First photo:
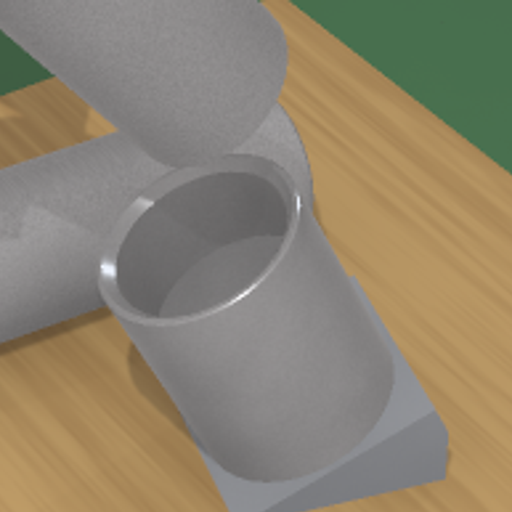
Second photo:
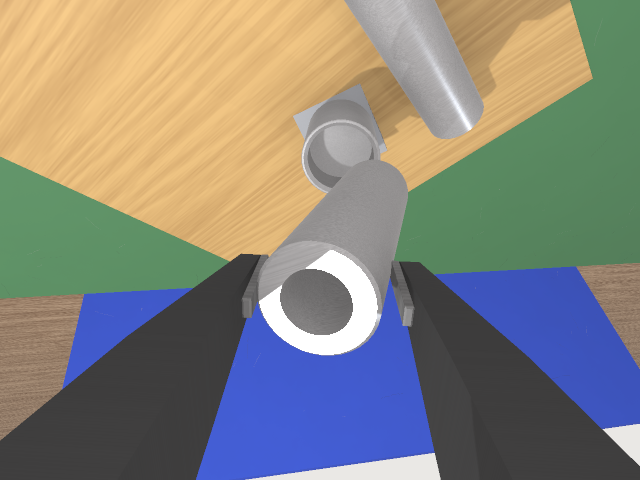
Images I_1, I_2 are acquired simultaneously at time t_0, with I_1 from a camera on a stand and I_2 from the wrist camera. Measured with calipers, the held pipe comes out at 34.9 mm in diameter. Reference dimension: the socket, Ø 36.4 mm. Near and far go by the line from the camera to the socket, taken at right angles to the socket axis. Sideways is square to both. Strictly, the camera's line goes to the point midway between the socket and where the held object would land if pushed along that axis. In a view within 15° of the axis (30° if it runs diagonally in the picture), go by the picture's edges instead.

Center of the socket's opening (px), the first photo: (195, 236)
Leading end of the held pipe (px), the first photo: (208, 84)
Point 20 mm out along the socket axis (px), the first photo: (151, 166)
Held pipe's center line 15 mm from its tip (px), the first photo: (164, 43)
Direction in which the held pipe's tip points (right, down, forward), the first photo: [0.53, 0.33, 0.78]
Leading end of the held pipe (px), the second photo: (373, 193)
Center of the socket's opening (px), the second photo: (340, 159)
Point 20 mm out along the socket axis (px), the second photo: (340, 173)
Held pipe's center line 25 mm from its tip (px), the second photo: (365, 208)
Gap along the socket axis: 21.1 mm
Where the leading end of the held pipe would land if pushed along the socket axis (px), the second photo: (370, 178)
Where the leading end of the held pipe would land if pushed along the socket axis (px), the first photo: (252, 160)

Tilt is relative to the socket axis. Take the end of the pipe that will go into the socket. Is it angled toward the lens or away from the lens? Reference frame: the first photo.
Away from the lens

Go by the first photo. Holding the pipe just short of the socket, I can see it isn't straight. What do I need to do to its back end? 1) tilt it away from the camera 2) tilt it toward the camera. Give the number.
1

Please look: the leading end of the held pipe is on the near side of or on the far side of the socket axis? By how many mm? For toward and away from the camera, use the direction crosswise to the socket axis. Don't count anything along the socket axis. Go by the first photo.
10.4 mm to the far side

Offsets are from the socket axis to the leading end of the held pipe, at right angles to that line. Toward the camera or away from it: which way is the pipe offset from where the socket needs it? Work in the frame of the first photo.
Away

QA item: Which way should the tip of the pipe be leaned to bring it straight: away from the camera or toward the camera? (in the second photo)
The tip should be leaned 10° toward the camera.
